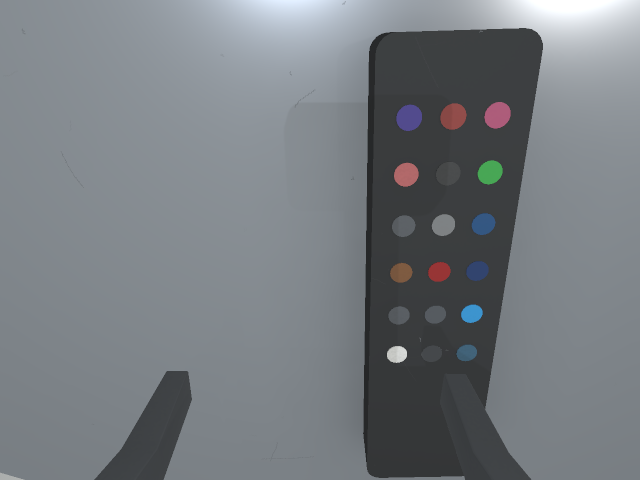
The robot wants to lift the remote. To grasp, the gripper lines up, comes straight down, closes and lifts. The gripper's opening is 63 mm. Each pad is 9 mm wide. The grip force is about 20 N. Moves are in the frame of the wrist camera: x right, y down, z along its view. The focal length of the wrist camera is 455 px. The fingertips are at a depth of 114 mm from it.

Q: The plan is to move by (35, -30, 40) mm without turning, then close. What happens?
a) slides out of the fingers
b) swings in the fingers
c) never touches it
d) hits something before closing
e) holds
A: e

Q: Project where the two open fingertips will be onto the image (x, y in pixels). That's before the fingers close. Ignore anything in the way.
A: (327, 260) and (513, 262)

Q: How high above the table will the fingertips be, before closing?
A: 8 mm

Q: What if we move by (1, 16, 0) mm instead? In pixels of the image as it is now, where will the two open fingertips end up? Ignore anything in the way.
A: (193, 450) and (444, 452)

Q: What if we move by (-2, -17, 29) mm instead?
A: (210, 302) and (411, 305)

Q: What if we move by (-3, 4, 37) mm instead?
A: (214, 361) and (404, 363)
